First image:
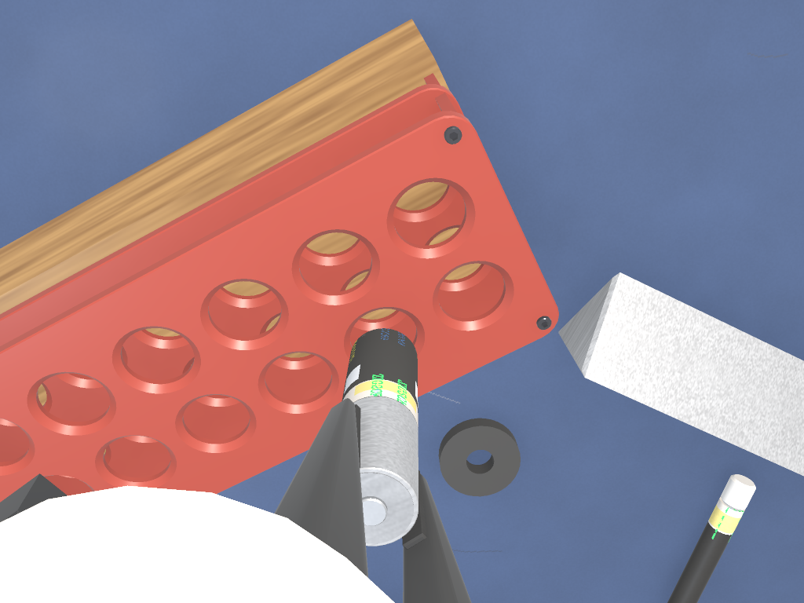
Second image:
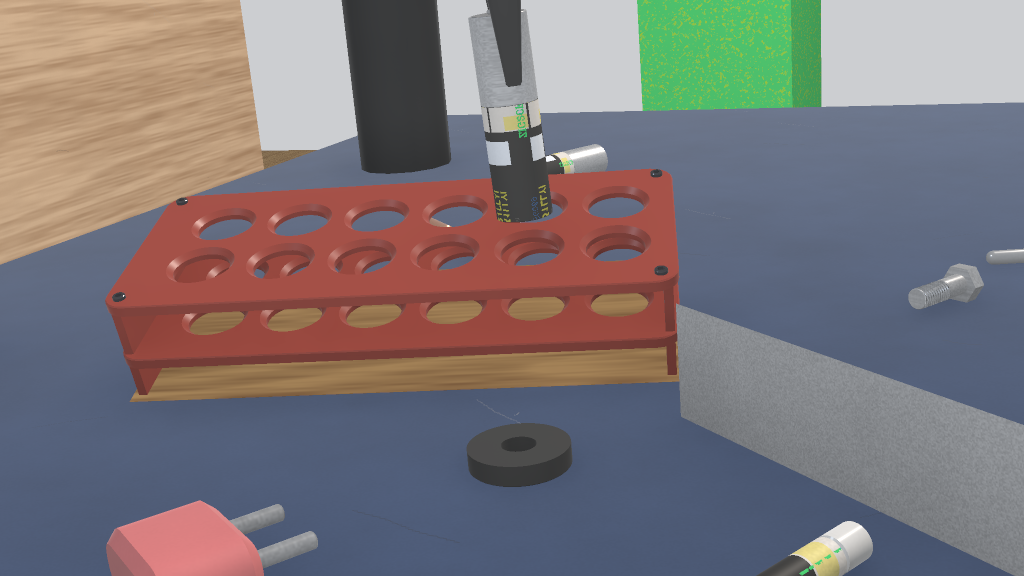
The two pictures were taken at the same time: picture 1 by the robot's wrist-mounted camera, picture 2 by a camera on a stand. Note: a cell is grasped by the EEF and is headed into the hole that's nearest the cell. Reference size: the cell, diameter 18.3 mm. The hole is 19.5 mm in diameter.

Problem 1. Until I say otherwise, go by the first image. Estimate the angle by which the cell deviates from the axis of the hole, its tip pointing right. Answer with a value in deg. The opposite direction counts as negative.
7
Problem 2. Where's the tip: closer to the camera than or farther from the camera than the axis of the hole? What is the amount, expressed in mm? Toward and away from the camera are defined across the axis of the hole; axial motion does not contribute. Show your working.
The first image: tip at (383, 358), hole at (384, 340)
The second image: tip at (525, 215), hole at (529, 247)
Let g be the gap along the axis, d the offset away from the first image's camera, and s the offset to the right in the first image
s ≈ -1.2 mm
In the first image it looks 4.6 mm out along the axis: 0.61 g + 0.8 d = 4.6
In the second image it looks 10.4 mm out along the axis: 0.86 g - 0.46 d - 0.21 s = 10.4
Solving: g = 10.6 mm, d = -2.3 mm
Answer: closer, 2.3 mm
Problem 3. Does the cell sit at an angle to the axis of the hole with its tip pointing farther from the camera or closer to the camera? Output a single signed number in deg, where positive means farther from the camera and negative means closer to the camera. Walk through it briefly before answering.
If it were straight, the cell would be seen about 39° from end-on
It's seen about 26° from end-on
Its tail end leans 39 - 26 = 13° closer to the camera, so its tip points farther from the camera
Answer: 13
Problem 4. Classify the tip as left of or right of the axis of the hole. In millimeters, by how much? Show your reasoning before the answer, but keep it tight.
Tip at (383, 358), hole at (384, 340)
Gap along the axis ≈ 10.5 mm
Pushed straight in, it lands at (379, 335)
Its miss has a component of 4.3 px left
Scale that way ≈ 3.52 px/mm
Offset = 4.3 / 3.52 = 1.2 mm
Answer: left, 1.2 mm
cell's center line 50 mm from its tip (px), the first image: (374, 464)
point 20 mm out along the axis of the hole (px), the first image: (394, 385)
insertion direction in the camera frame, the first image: [-0.15, -0.55, 0.82]
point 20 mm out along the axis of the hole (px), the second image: (523, 193)
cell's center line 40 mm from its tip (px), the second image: (508, 93)
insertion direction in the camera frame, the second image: [0.11, 0.84, 0.53]
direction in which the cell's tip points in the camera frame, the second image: [0.14, 0.95, 0.29]
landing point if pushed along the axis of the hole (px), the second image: (528, 243)
